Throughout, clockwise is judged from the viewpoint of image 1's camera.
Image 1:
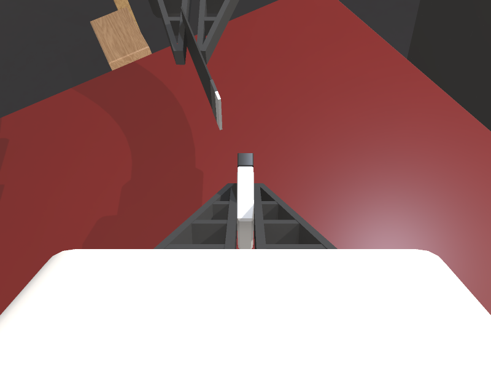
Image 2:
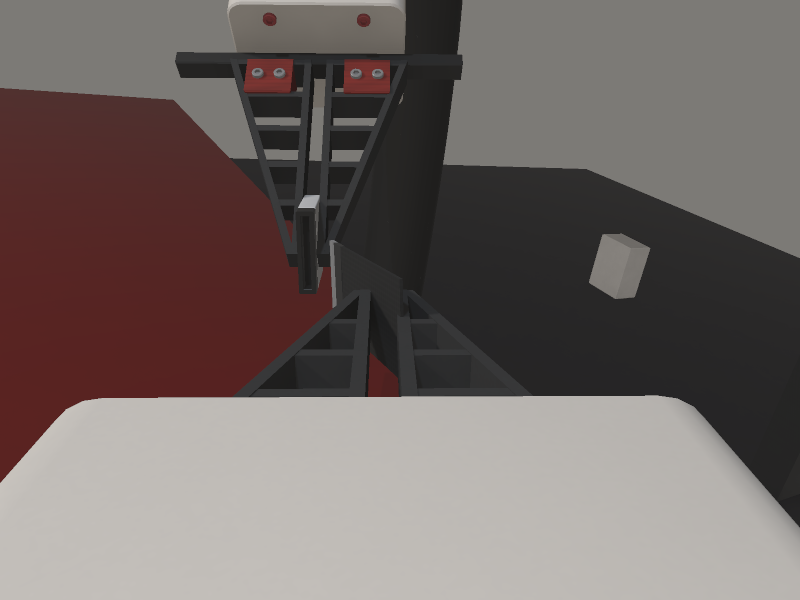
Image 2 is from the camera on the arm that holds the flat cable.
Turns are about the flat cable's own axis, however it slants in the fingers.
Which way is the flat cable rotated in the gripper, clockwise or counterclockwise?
Clockwise
